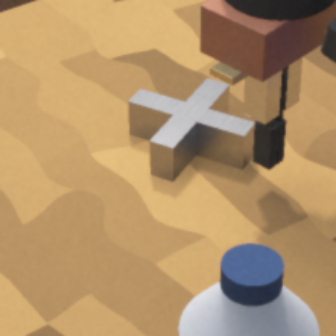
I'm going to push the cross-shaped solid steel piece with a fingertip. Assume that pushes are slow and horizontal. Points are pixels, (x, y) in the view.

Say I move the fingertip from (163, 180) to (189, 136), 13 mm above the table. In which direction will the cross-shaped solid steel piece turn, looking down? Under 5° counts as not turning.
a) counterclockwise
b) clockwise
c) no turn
c
